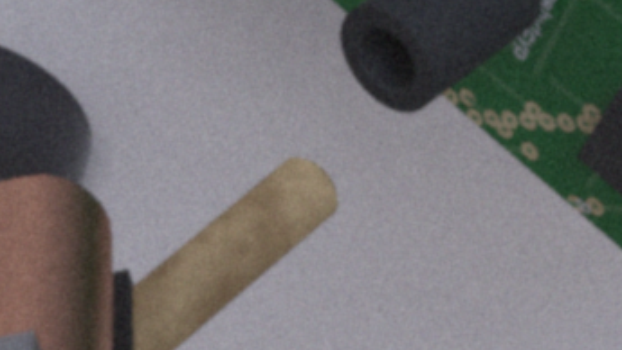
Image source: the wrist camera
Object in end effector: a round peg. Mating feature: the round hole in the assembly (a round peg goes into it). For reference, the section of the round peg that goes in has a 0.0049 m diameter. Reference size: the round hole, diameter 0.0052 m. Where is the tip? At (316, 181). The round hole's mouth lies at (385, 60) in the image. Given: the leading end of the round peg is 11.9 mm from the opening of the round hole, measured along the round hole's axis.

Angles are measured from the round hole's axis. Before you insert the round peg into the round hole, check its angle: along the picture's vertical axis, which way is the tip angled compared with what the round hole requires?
Up

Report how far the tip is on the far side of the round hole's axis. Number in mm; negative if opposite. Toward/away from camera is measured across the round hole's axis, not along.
-1.6

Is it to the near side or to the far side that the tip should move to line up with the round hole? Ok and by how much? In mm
far side, 1.6 mm

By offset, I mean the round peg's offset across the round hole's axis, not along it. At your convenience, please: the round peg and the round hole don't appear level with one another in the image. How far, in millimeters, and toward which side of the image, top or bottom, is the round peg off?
Toward the bottom, 4.0 mm

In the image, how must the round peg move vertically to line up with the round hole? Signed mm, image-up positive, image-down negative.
+4.0 mm
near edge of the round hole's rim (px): (402, 47)
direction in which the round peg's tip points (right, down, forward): [0.73, -0.56, 0.39]
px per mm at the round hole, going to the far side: 8.2
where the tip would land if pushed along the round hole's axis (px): (429, 96)
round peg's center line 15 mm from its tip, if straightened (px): (157, 301)
